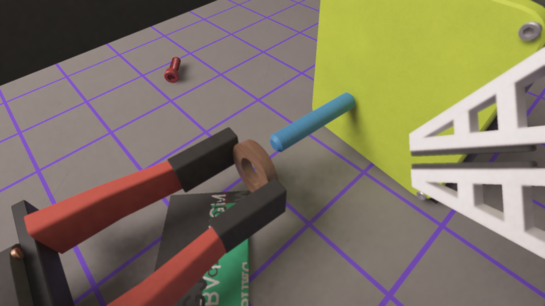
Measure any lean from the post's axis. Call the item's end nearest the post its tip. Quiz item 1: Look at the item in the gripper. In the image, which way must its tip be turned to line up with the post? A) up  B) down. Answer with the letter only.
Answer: A
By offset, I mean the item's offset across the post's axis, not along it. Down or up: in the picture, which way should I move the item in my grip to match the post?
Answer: up
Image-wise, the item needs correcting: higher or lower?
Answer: Higher
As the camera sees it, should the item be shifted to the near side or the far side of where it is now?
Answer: the near side
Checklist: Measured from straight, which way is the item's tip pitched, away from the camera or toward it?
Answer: The tip is pitched 7° away from the camera.
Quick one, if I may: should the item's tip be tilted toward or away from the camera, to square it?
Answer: Toward
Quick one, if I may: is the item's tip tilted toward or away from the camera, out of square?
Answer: Away
